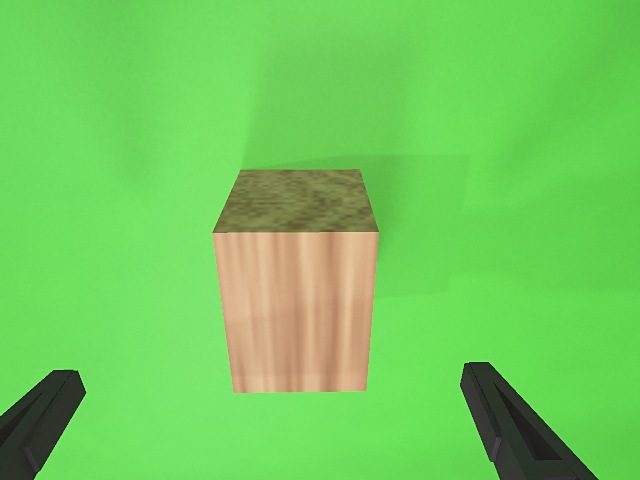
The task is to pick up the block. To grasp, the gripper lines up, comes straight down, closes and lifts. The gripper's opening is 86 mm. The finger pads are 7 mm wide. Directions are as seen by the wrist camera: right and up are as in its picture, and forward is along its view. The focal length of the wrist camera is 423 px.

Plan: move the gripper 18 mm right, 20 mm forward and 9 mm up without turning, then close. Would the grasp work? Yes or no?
Yes

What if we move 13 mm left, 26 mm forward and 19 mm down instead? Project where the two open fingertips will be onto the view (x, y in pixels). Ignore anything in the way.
(87, 418) and (385, 412)

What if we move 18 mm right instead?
(160, 381) and (538, 373)

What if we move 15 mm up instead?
(82, 316) and (461, 309)

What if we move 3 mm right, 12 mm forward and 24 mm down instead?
(120, 458) and (455, 451)

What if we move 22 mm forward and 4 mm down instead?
(126, 367) and (435, 361)

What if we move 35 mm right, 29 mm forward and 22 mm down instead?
(256, 424) and (547, 418)
